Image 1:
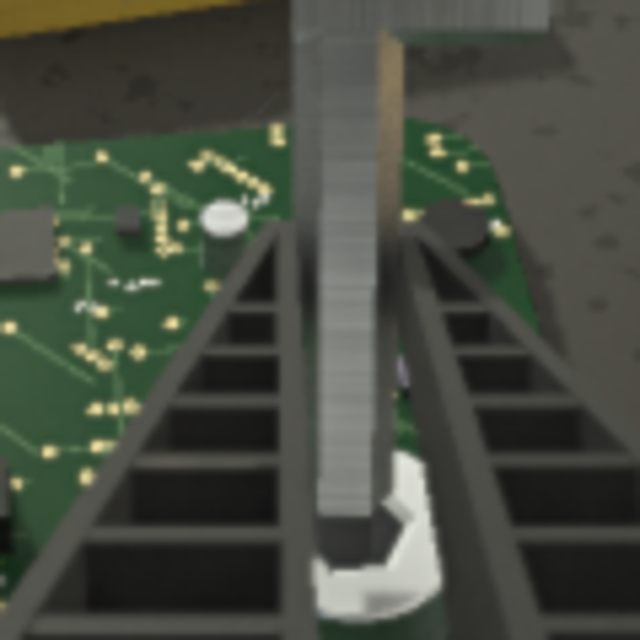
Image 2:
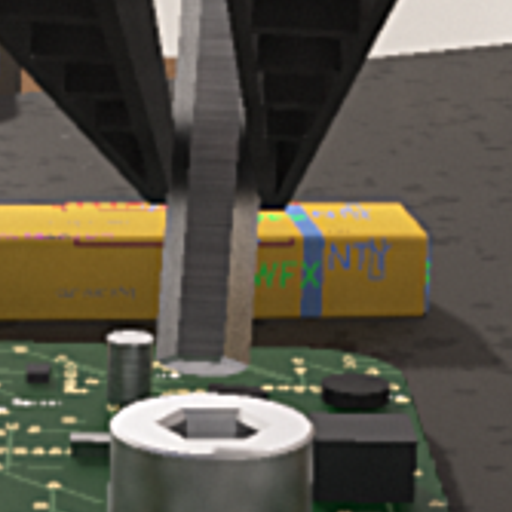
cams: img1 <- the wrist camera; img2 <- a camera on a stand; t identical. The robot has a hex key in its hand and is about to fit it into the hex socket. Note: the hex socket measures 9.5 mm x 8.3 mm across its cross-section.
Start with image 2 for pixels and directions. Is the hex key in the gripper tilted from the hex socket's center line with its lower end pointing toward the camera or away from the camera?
Toward

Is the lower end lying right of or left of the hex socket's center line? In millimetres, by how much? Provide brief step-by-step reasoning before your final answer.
Lower end at (201,368), hex socket at (213,423)
Gap along the axis ≈ 5.8 mm
Pushed straight in, it lands at (199,427)
Its miss has a component of 13.0 px left
Scale that way ≈ 10.46 px/mm
Offset = 13.0 / 10.46 = 1.2 mm
Answer: Left, 1.2 mm

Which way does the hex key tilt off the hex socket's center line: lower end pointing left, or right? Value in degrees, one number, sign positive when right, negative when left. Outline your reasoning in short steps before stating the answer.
Lower end at (201,368)
30 mm back along its center line: (222,64)
If it were straight, that would be at (211,55)
The difference has a component of 11.3 px right
At about 10.63 px/mm, that's 11.3 / 10.63 = 1.1 mm
Its top leans asin(1.1 / 30) = 2° that way, so its lower end points left
Answer: -2

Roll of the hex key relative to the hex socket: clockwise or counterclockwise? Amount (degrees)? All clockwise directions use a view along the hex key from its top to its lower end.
Clockwise, 6°

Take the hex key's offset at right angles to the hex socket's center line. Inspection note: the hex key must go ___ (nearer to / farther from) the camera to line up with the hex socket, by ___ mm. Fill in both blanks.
Farther from, 1.3 mm
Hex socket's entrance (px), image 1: (353,524)
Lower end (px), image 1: (342,497)
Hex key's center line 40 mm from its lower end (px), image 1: (349,45)
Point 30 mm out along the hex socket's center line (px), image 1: (364,296)
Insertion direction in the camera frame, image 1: [0.00, 0.72, 0.70]
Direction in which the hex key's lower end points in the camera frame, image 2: [-0.06, 0.98, -0.18]
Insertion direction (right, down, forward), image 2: [-0.05, 0.95, 0.30]
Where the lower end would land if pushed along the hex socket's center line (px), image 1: (341,537)
